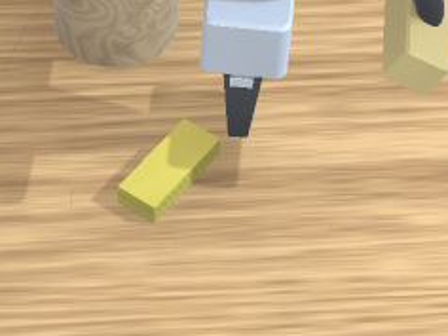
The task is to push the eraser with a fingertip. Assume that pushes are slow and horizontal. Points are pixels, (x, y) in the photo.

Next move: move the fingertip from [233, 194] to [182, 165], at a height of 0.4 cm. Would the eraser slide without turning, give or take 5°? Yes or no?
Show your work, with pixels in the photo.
In the photo, it goes mostly left.
The center of mass is at [169, 170].
The push's line passes above the center of mass.
Pushing left, above the center of mass, turns it counterclockwise.
Answer: No
